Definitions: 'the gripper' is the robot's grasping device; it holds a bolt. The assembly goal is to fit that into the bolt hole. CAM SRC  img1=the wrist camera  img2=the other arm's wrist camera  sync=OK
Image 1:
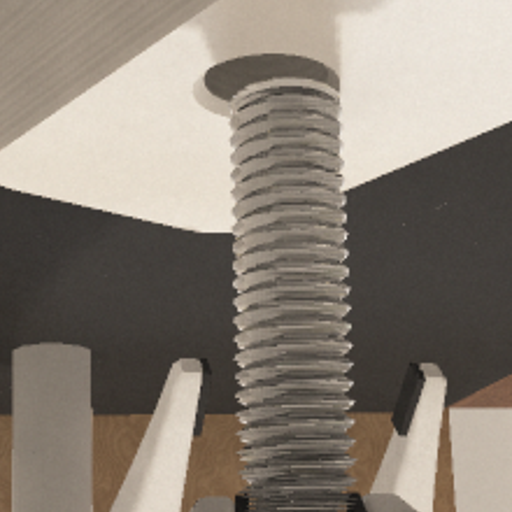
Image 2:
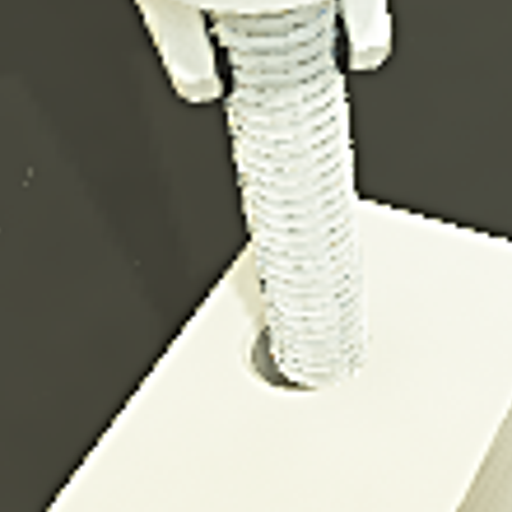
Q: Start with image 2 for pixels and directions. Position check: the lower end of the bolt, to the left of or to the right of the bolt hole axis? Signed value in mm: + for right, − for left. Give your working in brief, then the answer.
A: Tip at [321, 352], bolt hole at [301, 343]
Gap along the axis ≈ 0.3 mm
Pushed straight in, it lands at [321, 353]
Its miss has a component of 18.6 px right
Scale that way ≈ 4.88 px/mm
Offset = 18.6 / 4.88 = 3.8 mm
Answer: 3.8
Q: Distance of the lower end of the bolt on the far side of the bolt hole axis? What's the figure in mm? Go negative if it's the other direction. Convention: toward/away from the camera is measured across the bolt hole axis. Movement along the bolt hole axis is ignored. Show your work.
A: Image 2: tip at [321, 352], bolt hole at [301, 343]
Image 1: tip at [285, 100], bolt hole at [266, 89]
Let g be the gap along the axis, d the offset away from image 2's camera, and s the offset to the right in image 2
s ≈ 3.8 mm
In image 2 it looks -2.3 mm out along the axis: 0.68 g + 0.73 d - 0.01 s = -2.3
In image 1 it looks 2.0 mm out along the axis: 0.9 g - 0.43 d + 0.07 s = 2.0
Solving: g = 0.3 mm, d = -3.4 mm
Answer: -3.4
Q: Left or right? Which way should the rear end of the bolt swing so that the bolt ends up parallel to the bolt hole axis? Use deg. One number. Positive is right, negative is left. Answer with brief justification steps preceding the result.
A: Tip at [321, 352]
50 mm back along its center line: [294, 160]
If it were straight, that would be at [295, 157]
The difference has a component of 2.0 px left
At about 5.81 px/mm, that's 2.0 / 5.81 = 0.3 mm
Its rear end leans asin(0.3 / 50) = 0° that way
Answer: 0
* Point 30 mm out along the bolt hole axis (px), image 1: [272, 257]
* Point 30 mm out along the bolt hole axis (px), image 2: [285, 234]
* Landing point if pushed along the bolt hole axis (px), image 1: [285, 98]
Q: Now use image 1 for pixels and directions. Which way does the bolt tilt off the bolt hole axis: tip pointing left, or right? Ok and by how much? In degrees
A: Right, 1°
